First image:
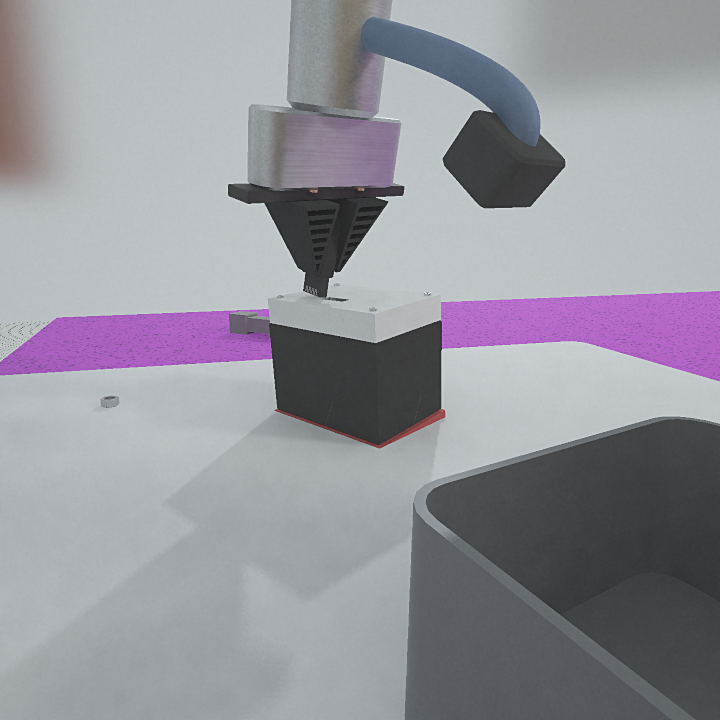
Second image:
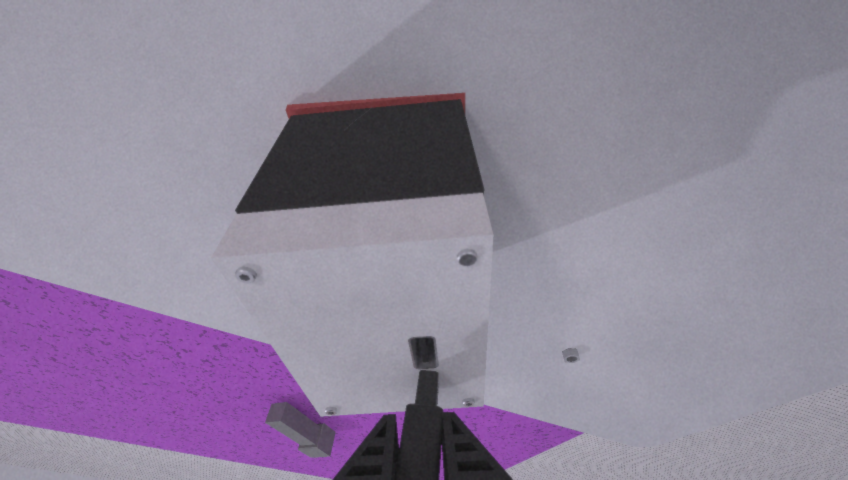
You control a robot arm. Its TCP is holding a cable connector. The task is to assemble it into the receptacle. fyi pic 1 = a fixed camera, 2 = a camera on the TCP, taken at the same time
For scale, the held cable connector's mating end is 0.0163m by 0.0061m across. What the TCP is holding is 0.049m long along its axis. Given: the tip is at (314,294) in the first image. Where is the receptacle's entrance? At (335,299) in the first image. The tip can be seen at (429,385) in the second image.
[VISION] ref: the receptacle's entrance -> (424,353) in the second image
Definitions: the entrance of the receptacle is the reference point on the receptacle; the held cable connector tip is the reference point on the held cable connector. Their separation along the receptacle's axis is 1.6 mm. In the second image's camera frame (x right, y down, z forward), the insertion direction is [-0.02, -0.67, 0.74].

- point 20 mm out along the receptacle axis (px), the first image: (333,264)
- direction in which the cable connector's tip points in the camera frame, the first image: [-0.16, 0.94, 0.31]
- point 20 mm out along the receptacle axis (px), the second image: (426,425)
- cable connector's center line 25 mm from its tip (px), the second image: (419,470)
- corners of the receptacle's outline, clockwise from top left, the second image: (409,338), (433,336), (436,367), (415,368)
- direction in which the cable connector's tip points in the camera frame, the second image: [0.11, -0.56, 0.82]
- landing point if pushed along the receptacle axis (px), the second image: (428,381)
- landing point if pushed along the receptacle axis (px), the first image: (314,296)
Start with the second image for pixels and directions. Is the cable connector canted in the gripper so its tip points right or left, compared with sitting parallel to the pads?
right
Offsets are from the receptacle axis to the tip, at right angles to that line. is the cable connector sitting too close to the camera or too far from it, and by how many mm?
too far from the camera, 17.1 mm
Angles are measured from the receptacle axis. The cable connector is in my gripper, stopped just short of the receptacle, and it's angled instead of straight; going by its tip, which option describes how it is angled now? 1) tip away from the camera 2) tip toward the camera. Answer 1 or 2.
1
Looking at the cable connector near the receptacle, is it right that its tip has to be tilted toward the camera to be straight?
Yes
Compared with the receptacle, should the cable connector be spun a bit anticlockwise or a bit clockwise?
anticlockwise
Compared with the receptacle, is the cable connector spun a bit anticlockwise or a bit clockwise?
clockwise
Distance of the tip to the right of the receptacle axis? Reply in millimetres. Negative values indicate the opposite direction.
1.2
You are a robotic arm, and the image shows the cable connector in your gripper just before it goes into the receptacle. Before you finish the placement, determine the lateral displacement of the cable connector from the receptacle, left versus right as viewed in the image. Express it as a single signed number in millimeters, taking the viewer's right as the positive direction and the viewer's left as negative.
+1.2 mm
